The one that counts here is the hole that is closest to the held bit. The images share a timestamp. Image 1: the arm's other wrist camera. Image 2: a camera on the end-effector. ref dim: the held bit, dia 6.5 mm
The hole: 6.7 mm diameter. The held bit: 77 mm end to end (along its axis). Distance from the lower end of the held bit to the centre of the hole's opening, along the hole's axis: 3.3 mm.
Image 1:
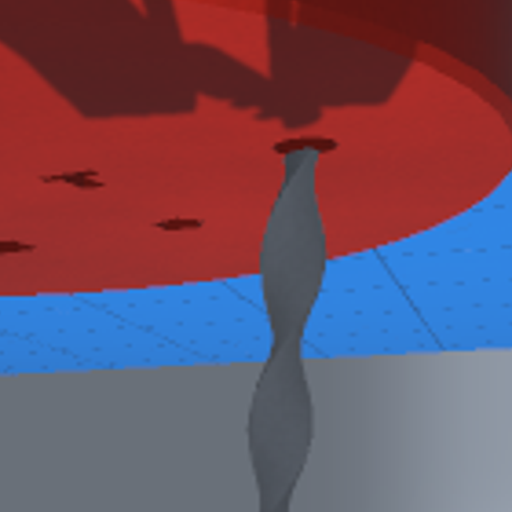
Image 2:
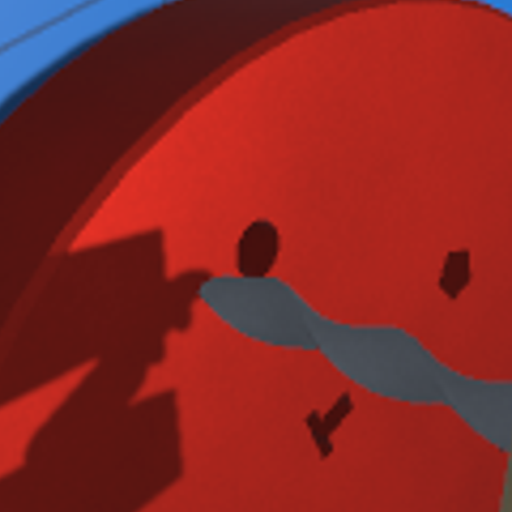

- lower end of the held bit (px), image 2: (221, 289)
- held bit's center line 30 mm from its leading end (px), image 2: (446, 385)
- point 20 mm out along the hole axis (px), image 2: (397, 291)
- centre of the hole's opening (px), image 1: (305, 146)
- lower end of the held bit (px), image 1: (301, 156)

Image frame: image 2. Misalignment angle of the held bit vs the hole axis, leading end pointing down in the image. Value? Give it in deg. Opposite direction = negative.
-4

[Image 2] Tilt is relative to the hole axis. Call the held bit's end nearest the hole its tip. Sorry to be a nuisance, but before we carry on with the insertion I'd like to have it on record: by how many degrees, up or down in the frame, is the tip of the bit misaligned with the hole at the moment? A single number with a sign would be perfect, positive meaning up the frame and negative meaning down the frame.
+4°
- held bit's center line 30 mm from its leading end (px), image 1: (277, 466)
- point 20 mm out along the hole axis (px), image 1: (305, 342)
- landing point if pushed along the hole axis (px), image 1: (301, 122)

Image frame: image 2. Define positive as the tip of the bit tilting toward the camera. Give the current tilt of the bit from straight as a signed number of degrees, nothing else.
3

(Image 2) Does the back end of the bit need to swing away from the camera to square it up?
No

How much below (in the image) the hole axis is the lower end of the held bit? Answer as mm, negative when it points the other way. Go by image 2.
5

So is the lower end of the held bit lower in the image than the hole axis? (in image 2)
yes
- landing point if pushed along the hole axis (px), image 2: (199, 282)
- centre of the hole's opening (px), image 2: (257, 249)

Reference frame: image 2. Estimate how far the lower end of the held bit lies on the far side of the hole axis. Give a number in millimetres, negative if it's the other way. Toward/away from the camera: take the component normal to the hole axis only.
-7

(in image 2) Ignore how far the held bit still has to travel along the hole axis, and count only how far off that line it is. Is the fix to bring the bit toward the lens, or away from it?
Away from the lens, 7 mm.
